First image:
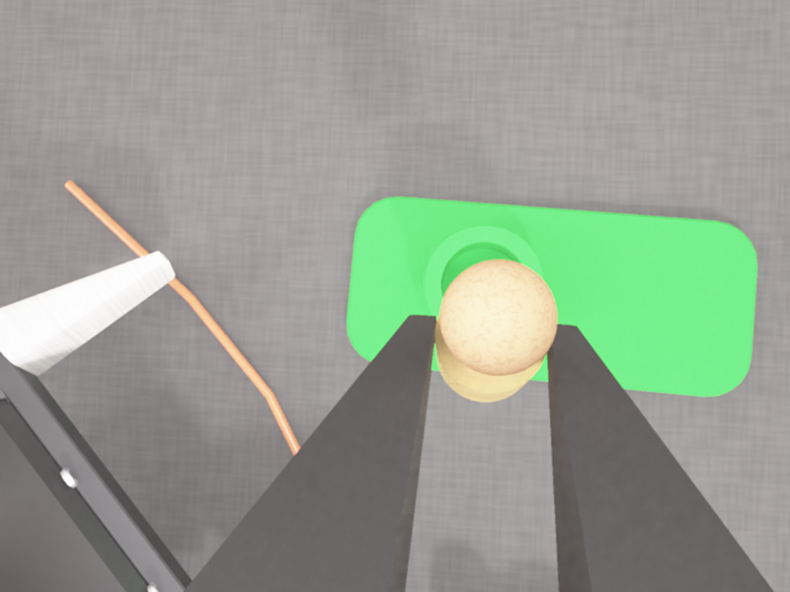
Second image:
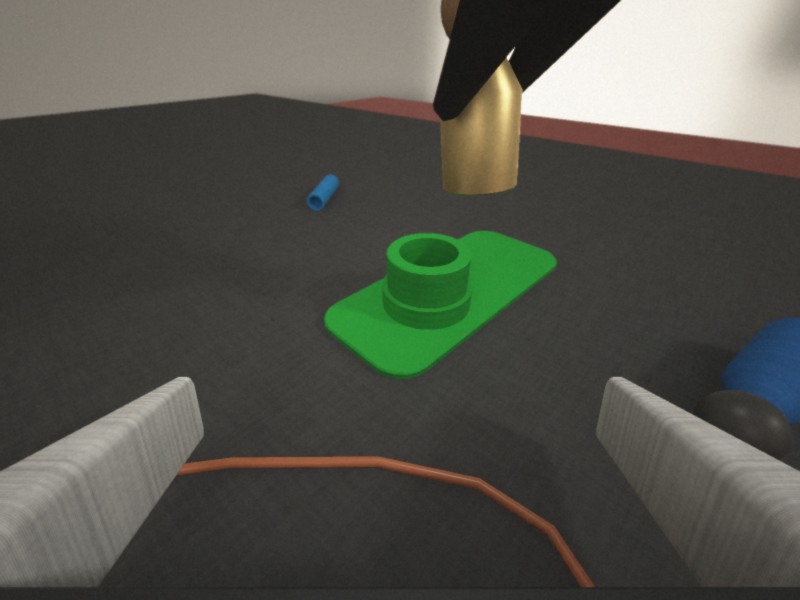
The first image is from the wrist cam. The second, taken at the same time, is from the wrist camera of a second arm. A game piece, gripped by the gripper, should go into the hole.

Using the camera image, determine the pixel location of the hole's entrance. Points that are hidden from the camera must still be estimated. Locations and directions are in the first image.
(483, 284)
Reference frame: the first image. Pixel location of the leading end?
(485, 353)
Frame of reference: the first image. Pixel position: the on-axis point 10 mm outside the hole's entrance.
(485, 281)
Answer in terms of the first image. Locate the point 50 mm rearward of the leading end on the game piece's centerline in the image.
(502, 307)
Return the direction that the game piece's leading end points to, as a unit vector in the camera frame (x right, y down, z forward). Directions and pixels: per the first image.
[0.07, 0.21, 0.97]
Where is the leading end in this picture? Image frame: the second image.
(479, 186)
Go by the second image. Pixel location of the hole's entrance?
(428, 251)
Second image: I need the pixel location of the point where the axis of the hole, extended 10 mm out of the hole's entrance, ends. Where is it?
(430, 225)
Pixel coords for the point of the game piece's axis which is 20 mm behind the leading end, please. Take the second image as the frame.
(479, 108)
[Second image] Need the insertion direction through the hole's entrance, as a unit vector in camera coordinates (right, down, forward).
[0.00, 0.81, 0.59]
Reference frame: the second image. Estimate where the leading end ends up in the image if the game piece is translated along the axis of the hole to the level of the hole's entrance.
(468, 267)
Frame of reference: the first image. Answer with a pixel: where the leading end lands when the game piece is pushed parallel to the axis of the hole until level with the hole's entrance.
(481, 352)
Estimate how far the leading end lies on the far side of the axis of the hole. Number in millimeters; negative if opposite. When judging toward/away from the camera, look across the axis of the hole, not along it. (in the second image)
-9.4
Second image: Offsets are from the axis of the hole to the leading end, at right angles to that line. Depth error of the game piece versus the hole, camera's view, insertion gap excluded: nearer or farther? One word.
nearer
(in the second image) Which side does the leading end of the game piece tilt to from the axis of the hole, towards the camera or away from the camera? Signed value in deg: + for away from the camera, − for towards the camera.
-5.5
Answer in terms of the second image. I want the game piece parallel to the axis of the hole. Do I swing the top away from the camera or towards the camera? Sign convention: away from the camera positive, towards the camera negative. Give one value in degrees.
-5.5
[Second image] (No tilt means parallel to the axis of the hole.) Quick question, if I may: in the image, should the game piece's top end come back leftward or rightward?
It should come back 6.6° rightward.
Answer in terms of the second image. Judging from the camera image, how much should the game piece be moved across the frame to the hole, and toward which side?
14.2 mm toward the left
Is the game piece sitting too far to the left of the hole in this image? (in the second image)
No
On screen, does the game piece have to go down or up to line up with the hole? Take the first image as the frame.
Up
